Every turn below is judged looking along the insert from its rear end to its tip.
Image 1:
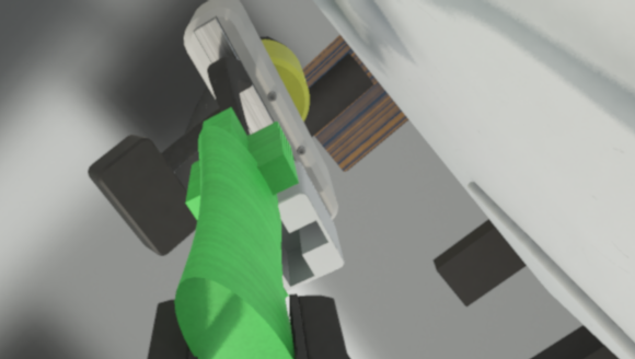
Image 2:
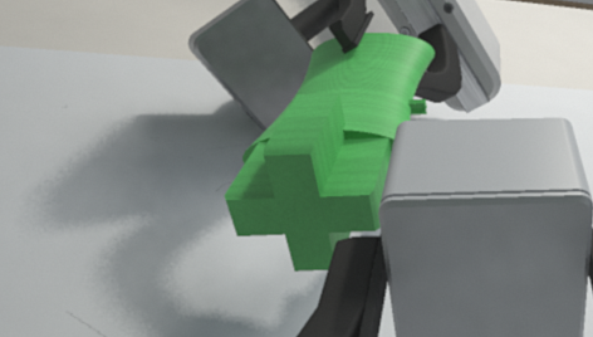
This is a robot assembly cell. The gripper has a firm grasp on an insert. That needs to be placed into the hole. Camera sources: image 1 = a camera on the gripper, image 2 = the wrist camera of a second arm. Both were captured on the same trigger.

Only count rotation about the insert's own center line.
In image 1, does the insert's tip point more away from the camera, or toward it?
away
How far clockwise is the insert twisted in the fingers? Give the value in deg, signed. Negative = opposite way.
-27
